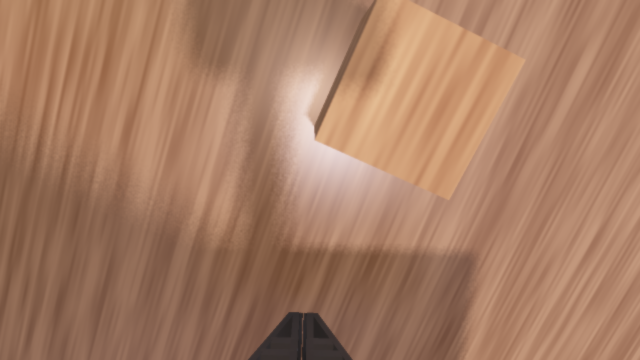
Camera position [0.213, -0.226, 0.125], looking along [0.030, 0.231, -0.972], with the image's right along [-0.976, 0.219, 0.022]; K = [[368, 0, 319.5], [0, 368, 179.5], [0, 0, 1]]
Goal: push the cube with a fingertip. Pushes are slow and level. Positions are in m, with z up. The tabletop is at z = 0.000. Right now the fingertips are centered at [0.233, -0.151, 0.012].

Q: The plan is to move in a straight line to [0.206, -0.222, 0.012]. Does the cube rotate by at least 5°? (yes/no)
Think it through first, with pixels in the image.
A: The push goes from [302, 323] to [336, 101].
In the image, it goes mostly up.
The center of mass is at [399, 99]. Projected to the push's height, it's at [394, 99].
The push's line passes left of the center of mass.
Pushing up, left of the center of mass, turns it clockwise.
Answer: yes

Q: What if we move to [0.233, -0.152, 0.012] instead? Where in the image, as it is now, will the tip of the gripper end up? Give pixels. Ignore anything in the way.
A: [302, 320]

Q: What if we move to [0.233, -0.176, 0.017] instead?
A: [284, 265]
